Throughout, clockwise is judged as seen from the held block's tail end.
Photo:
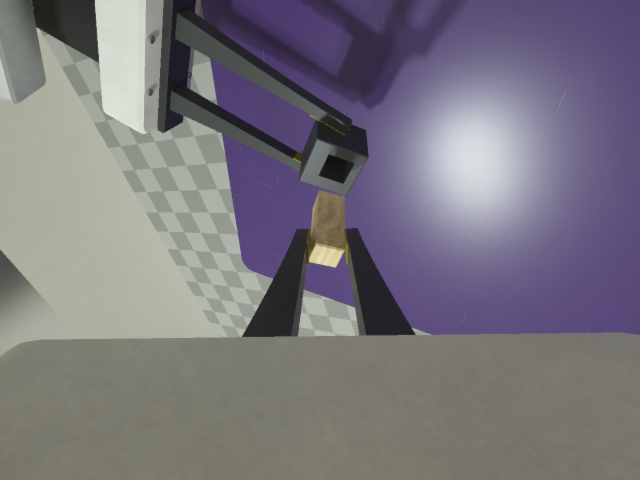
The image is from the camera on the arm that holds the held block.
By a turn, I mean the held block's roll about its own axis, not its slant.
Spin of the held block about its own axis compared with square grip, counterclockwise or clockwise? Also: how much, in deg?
17 degrees clockwise
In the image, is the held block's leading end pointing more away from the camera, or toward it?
Away
